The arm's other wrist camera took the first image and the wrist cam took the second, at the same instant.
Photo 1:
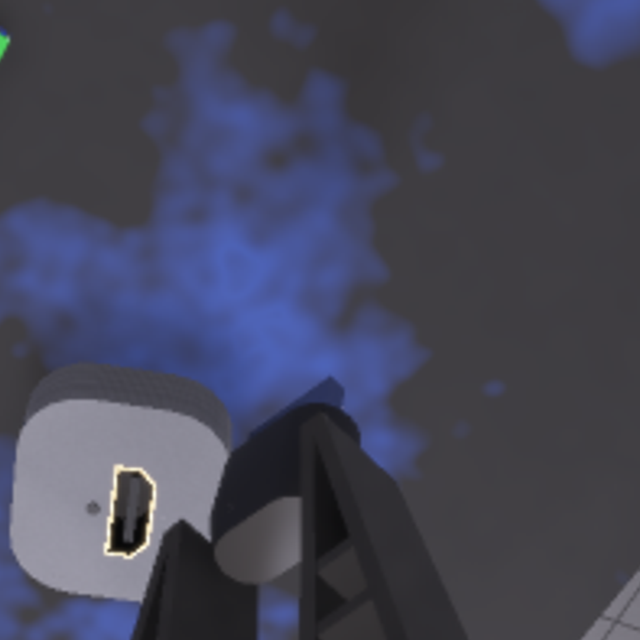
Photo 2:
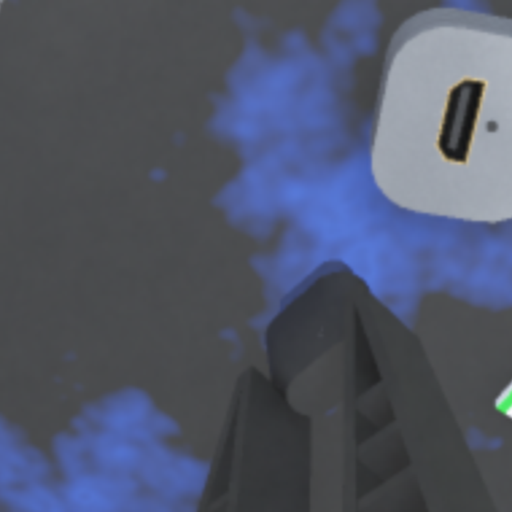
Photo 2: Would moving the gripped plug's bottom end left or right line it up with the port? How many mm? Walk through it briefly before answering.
Leading end at (311, 287), port at (459, 120)
Gap along the axis ≈ 13.1 mm
Pushed straight in, it lands at (313, 248)
Its miss has a component of 155.8 px left
Scale that way ≈ 5.95 px/mm
Offset = 155.8 / 5.95 = 26.2 mm
So: right, 26.2 mm
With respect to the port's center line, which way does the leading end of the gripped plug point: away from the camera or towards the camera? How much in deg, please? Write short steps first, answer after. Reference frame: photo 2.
Leading end at (311, 287)
20 mm back along its center line: (326, 353)
If it were straight, that would be at (309, 357)
The difference has a component of 1.4 px towards the camera
At about 5.51 px/mm, that's 1.4 / 5.51 = 0.3 mm
Its rear end leans asin(0.3 / 20) = 1° that way, so its leading end points away from the camera
So: away, 1 deg
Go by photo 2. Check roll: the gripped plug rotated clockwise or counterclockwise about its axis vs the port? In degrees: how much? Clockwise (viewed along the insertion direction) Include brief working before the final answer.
Across its leading end, its midline runs from (280, 314) to (342, 260)
Matched to the port, that would run from (305, 324) to (318, 250)
So it's rolled about 38° clockwise
So: clockwise, 38 deg
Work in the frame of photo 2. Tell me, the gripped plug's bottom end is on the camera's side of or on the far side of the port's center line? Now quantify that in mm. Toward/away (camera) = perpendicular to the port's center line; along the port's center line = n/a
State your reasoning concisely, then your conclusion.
Photo 2: leading end at (311, 287), port at (459, 120)
Photo 1: leading end at (301, 415), port at (131, 513)
Let g be the gap along the axis, d the offset away from photo 2's camera, and s the offset to the right in photo 2
s ≈ -26.2 mm
In photo 2 it looks 21.4 mm out along the axis: 0.41 g + 0.9 d + 0.15 s = 21.4
In photo 1 it looks -15.5 mm out along the axis: 0.58 g - 0.79 d + 0.22 s = -15.5
Solving: g = 13.3 mm, d = 22.1 mm
So: far side, 22.1 mm
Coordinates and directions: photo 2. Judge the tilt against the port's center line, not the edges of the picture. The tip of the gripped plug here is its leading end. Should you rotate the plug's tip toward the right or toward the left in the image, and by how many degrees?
Toward the right, 8°
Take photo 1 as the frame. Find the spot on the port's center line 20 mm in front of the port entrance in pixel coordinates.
(118, 599)
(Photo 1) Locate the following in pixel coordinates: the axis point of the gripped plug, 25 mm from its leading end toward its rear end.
(274, 532)
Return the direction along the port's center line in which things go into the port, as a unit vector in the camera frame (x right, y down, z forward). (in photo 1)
[-0.02, -0.58, 0.81]
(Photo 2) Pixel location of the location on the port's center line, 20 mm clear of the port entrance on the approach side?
(471, 173)
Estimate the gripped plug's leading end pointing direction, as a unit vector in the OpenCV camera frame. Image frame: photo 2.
[-0.14, -0.56, 0.82]
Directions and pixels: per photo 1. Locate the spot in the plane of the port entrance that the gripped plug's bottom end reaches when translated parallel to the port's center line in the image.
(301, 364)
